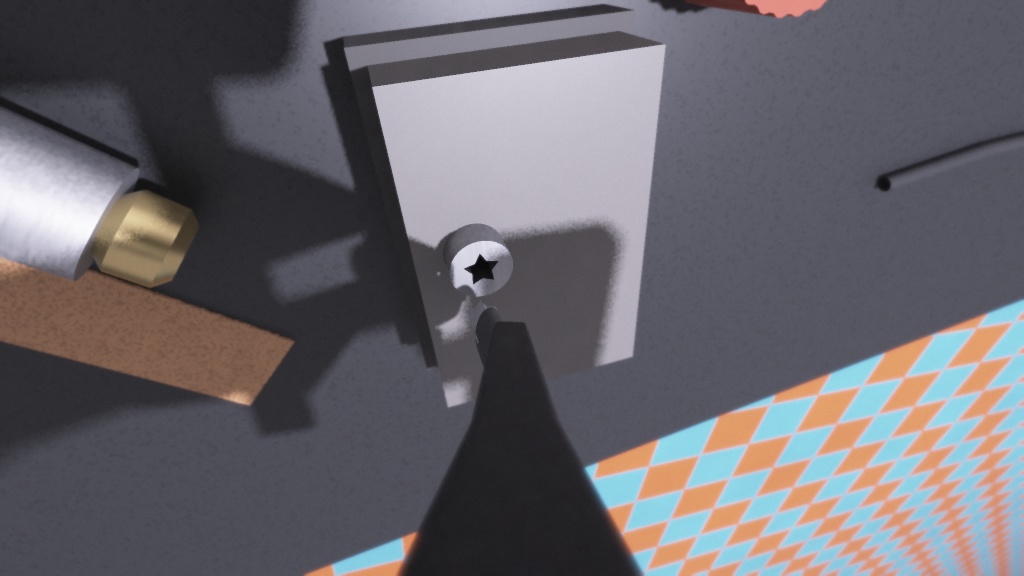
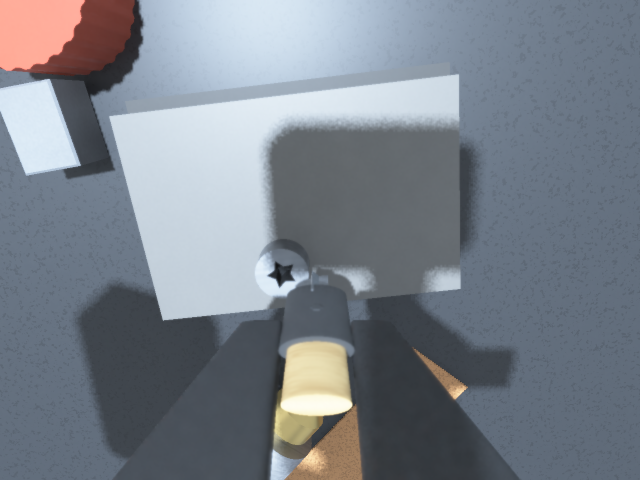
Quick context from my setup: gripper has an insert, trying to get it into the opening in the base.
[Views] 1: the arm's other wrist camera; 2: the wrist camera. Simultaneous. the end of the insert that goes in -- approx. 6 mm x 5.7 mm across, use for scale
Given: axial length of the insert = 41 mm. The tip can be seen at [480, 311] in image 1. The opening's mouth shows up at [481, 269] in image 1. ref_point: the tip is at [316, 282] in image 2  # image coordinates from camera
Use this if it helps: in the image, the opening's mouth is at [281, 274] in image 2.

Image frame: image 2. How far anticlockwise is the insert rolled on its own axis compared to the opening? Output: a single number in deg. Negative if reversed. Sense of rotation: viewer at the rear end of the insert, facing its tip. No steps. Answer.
-7

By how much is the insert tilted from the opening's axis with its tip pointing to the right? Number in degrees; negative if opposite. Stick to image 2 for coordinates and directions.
0

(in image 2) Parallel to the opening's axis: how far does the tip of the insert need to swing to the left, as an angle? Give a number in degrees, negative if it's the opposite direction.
0

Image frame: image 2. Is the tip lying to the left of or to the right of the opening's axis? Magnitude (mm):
8 mm right

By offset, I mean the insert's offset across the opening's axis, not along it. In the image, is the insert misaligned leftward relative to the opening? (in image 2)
No

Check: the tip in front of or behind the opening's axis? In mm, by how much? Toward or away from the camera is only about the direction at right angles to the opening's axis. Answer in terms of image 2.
0 mm

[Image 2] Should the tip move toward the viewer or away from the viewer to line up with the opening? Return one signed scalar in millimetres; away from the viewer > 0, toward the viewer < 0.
0

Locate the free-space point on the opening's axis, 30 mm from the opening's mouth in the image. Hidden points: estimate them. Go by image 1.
[529, 377]

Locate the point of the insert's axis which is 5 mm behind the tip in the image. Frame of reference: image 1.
[486, 327]

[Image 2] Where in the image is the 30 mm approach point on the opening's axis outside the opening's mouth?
[268, 343]

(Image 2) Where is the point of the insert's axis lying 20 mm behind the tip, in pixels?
[316, 326]

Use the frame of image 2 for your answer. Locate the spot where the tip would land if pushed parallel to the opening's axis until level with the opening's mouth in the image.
[316, 277]

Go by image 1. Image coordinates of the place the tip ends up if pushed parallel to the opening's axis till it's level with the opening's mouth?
[477, 303]

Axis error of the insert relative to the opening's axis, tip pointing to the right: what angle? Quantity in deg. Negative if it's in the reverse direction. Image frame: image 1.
0

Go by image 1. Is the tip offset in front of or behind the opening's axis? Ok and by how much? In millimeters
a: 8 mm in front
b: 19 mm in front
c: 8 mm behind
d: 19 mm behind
c
